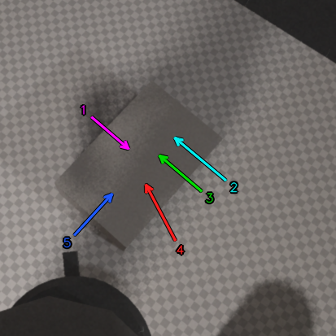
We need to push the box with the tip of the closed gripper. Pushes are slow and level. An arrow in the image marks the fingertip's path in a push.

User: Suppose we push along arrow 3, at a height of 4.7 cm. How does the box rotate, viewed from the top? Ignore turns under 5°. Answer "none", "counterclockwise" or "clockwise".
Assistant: counterclockwise
